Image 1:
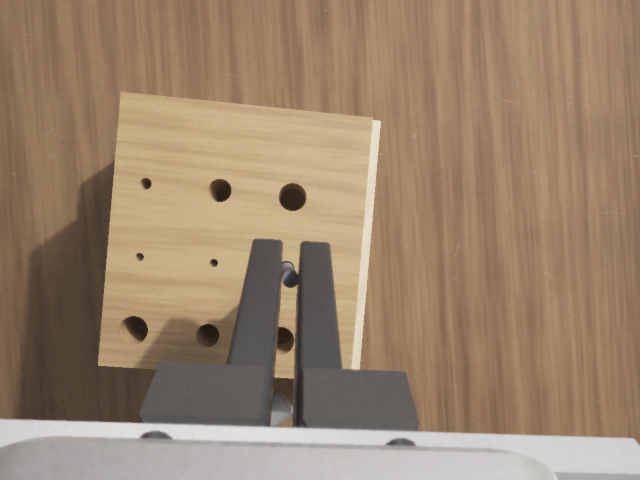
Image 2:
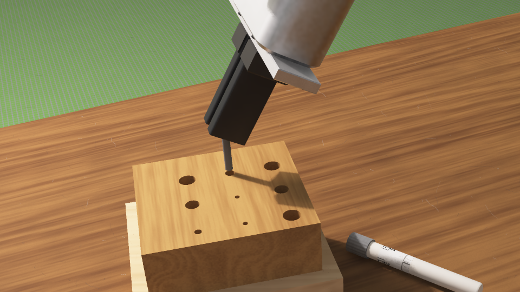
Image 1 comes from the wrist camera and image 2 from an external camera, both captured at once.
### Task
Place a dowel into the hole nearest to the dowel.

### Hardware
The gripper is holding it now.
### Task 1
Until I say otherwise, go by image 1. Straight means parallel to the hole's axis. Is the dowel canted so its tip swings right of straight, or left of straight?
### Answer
Left
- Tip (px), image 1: (286, 268)
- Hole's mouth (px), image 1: (286, 268)
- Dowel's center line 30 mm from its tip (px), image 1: (289, 277)
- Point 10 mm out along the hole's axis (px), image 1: (286, 271)
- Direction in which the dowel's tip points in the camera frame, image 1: [-0.10, -0.01, 1.00]
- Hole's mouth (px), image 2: (229, 173)
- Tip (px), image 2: (229, 168)
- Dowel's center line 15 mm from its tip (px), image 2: (226, 146)
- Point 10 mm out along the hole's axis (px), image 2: (228, 158)
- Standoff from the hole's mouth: 2.9 mm
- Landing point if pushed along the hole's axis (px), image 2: (229, 172)
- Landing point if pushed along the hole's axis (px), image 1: (286, 268)

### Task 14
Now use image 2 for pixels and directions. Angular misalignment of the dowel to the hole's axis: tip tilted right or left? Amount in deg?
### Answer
0 degrees
